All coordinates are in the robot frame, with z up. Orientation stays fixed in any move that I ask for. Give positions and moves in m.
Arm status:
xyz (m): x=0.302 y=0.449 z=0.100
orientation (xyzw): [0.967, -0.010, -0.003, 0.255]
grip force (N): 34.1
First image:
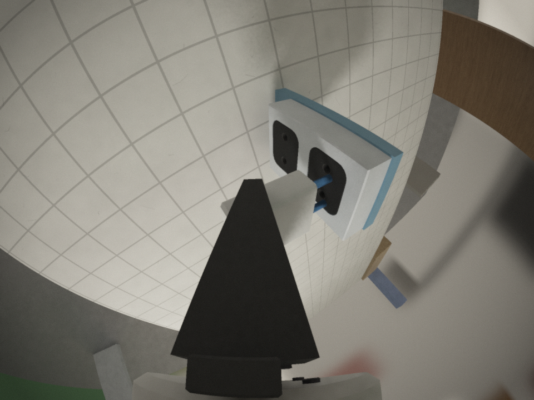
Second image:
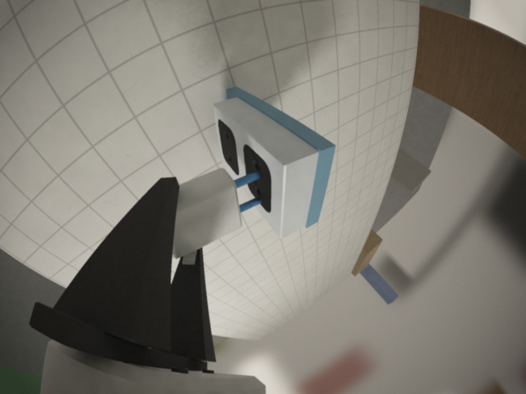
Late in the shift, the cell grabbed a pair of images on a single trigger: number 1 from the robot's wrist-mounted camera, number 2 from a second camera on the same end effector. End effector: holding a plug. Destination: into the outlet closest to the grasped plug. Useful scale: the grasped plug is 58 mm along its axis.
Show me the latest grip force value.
34.1 N
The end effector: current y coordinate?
0.449 m
